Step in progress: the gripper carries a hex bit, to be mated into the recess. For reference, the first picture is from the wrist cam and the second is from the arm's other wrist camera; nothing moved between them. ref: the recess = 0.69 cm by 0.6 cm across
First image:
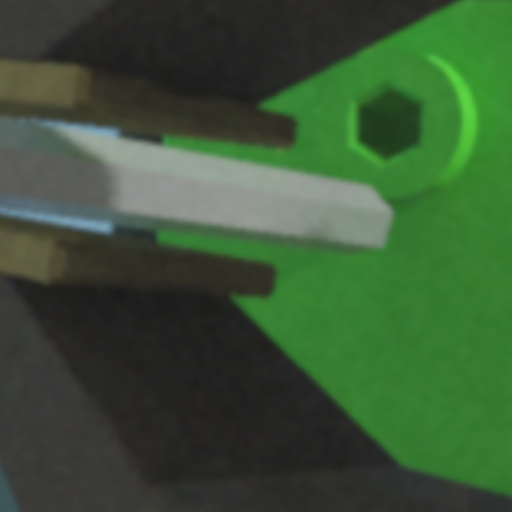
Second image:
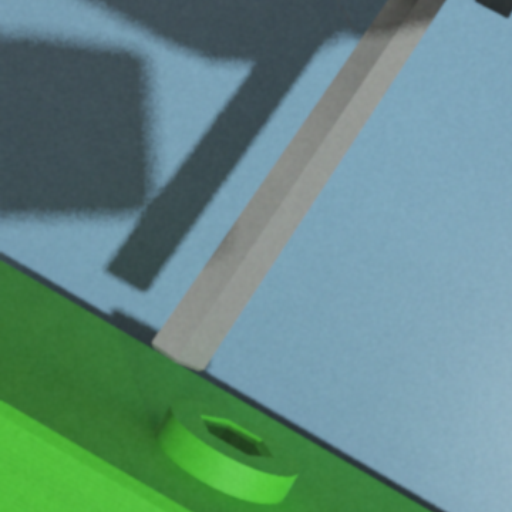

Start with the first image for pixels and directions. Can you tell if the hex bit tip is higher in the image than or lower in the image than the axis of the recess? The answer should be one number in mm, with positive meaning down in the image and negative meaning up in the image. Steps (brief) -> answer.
Tip at [361, 220], recess at [386, 123]
Gap along the axis ≈ 3.5 mm
Pushed straight in, it lands at [380, 223]
Its miss has a component of 99.7 px down in the image
Scale that way ≈ 10.74 px/mm
Offset = 99.7 / 10.74 = 9.3 mm
Answer: 9.3
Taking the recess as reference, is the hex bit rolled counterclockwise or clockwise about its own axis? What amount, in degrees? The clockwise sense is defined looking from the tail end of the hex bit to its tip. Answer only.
Clockwise, 15°
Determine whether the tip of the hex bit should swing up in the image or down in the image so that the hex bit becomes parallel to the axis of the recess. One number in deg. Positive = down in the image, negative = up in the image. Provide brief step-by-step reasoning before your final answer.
Tip at [361, 220]
30 mm back along its center line: [168, 190]
If it were straight, that would be at [171, 192]
The difference has a component of 1.4 px up in the image
At about 12.89 px/mm, that's 1.4 / 12.89 = 0.1 mm
Its tail end leans asin(0.1 / 30) = 0° that way
Answer: 0
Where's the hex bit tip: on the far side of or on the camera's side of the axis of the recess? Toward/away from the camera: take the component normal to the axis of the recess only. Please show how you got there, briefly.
The first image: tip at [361, 220], recess at [386, 123]
The second image: tip at [177, 356], recess at [237, 436]
Let g be the gap along the axis, d the offset away from the first image's camera, and s the offset downward in the first image
s ≈ 9.3 mm
In the first image it looks -0.2 mm out along the axis: 0.46 g + 0.89 d - 0.06 s = -0.2
In the second image it looks 3.6 mm out along the axis: 0.97 g + 0.24 d + 0.06 s = 3.6
Solving: g = 3.5 mm, d = -1.4 mm
Answer: Camera's side
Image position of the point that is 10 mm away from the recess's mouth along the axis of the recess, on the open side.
[332, 109]
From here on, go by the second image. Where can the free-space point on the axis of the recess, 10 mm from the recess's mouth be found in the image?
[293, 345]
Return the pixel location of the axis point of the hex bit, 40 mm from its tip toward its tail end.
[384, 49]
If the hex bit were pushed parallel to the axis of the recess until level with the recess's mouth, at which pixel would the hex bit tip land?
[156, 388]
